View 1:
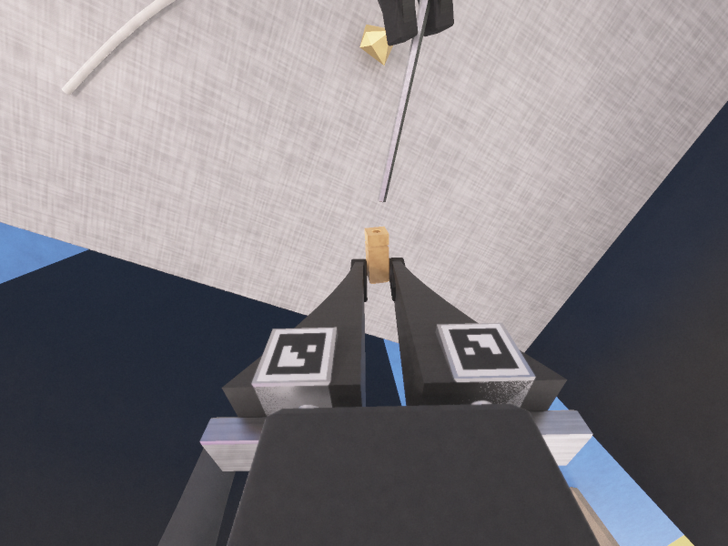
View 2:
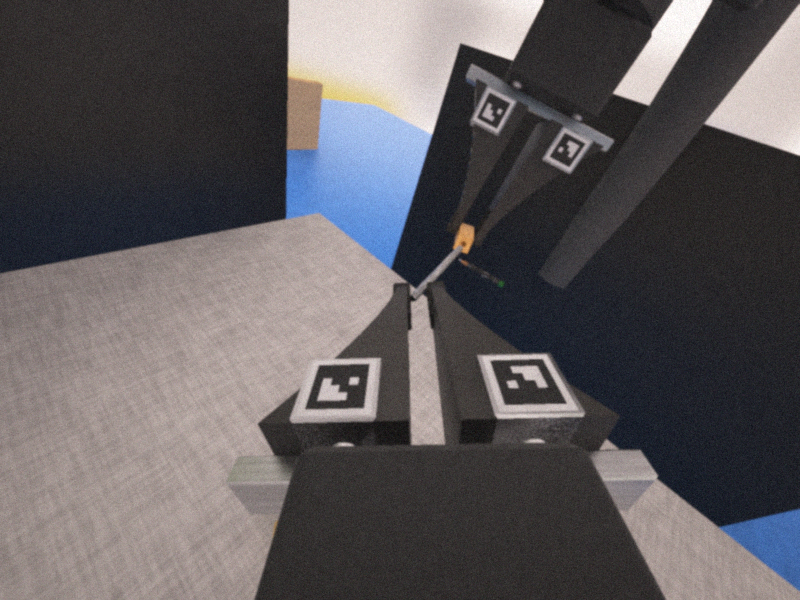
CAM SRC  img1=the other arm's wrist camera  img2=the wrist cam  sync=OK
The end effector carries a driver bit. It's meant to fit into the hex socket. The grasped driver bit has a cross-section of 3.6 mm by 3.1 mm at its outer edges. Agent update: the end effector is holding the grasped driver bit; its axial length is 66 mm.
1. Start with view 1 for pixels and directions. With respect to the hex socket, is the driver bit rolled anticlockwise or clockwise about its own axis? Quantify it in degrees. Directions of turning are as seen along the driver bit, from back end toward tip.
Hard to tell from this view: somewhere between 8 deg clockwise and 34 deg anticlockwise. A closer look or another angle would help.
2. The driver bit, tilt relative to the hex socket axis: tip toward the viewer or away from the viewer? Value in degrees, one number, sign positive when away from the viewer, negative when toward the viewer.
-5
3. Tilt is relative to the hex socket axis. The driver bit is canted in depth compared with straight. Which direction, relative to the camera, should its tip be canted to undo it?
Away from the camera
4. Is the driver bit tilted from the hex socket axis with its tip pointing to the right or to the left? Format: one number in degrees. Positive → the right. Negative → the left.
-14
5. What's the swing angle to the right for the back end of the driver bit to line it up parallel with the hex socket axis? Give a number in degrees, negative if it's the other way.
-14
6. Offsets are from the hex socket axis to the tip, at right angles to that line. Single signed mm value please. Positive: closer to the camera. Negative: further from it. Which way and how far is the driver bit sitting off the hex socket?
2.1
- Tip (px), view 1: [381, 201]
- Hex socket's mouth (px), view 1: [376, 230]
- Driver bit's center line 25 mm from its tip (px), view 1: [395, 135]
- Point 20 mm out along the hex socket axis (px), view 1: [375, 185]
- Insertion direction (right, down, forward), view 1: [0.05, 0.87, 0.49]
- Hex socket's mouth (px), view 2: [463, 244]
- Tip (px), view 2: [460, 247]
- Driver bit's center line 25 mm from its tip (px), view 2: [446, 263]
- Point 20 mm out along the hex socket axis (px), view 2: [461, 257]
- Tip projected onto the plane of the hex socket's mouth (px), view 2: [461, 239]
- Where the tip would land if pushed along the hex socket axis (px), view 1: [381, 232]
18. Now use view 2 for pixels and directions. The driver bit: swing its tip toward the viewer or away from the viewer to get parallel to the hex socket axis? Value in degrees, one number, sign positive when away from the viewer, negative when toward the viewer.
-1
